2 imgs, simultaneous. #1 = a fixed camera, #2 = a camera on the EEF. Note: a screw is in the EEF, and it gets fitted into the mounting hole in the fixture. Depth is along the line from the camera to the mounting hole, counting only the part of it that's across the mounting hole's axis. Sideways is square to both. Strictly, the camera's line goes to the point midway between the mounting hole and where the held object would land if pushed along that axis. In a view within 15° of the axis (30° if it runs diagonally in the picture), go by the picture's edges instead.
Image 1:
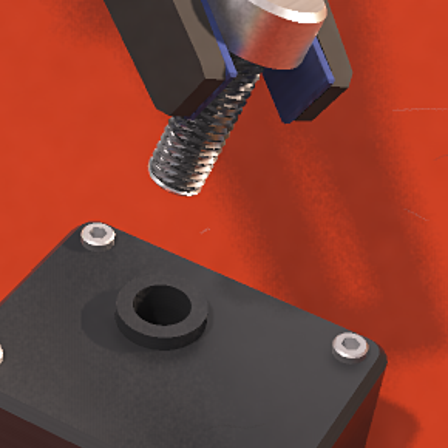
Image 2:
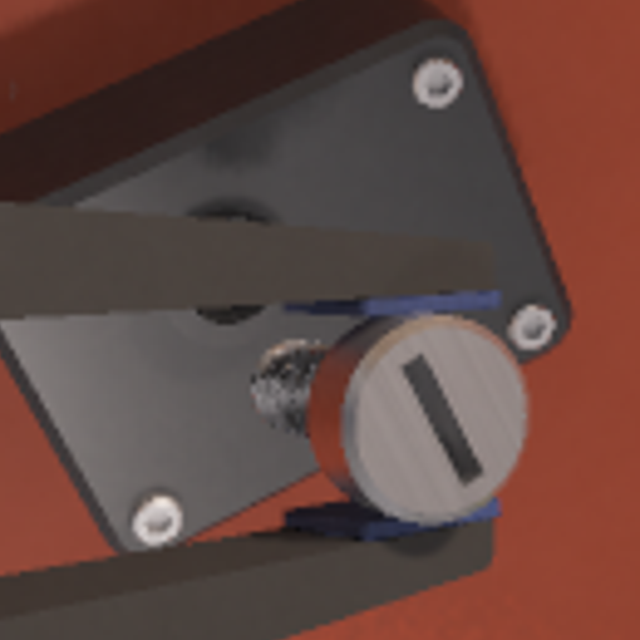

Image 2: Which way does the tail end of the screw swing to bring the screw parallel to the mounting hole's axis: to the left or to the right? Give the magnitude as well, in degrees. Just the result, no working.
left, 15 degrees
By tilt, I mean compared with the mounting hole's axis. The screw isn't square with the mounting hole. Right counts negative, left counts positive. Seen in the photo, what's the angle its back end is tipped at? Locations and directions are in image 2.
-15°
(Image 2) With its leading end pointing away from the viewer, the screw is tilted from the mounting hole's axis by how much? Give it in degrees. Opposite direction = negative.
14
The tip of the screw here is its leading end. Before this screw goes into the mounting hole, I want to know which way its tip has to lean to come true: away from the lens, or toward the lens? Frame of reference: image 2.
Toward the lens
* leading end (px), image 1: (173, 179)
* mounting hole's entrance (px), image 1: (162, 304)
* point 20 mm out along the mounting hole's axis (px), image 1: (171, 196)
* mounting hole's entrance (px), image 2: (231, 284)
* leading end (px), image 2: (292, 384)
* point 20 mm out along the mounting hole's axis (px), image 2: (284, 371)
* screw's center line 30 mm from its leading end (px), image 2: (442, 420)
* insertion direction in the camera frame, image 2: [-0.42, -0.34, 0.84]
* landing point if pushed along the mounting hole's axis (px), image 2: (231, 283)
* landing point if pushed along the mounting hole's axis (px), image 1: (162, 304)
